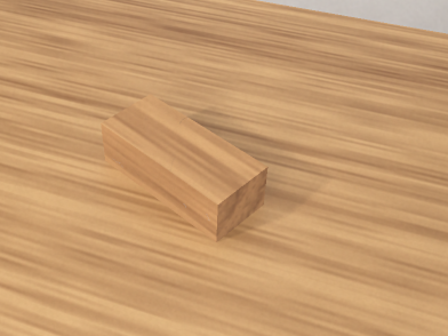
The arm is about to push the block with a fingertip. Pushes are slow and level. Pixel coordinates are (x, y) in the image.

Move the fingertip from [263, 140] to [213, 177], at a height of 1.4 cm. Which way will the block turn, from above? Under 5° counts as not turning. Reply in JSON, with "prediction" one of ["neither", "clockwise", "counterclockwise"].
{"prediction": "clockwise"}
